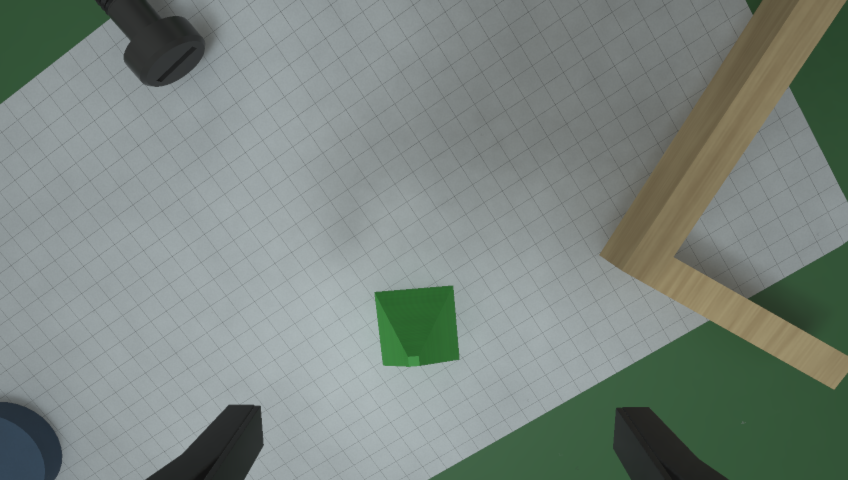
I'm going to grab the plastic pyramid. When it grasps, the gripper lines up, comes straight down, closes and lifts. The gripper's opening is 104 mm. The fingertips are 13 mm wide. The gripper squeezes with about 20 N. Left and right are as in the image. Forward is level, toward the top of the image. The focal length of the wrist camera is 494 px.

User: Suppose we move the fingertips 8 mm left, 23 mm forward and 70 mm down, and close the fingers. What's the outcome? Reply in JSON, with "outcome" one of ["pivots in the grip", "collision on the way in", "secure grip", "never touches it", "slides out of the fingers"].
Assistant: {"outcome": "never touches it"}

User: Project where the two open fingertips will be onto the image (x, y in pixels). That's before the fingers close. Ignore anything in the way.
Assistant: (297, 284) and (540, 284)

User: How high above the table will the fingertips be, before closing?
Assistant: 21 mm

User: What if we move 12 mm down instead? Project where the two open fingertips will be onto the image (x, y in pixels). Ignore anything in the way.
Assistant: (275, 404) and (600, 406)
